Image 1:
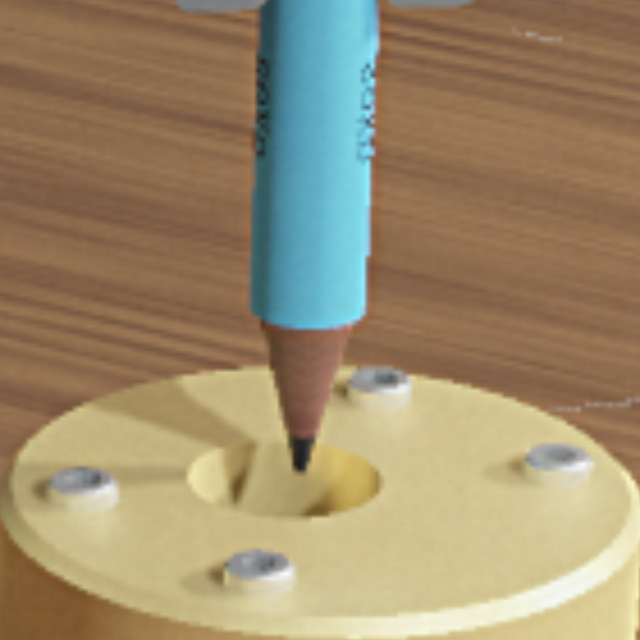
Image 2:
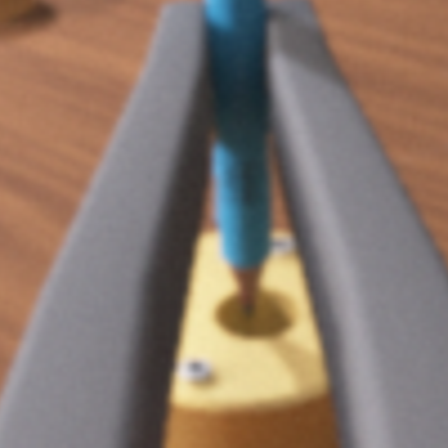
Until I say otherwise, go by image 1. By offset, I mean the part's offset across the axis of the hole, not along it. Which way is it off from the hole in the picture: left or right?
Right
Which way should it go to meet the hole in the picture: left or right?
Left
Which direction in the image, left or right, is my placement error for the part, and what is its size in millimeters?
Right, 1.4 mm
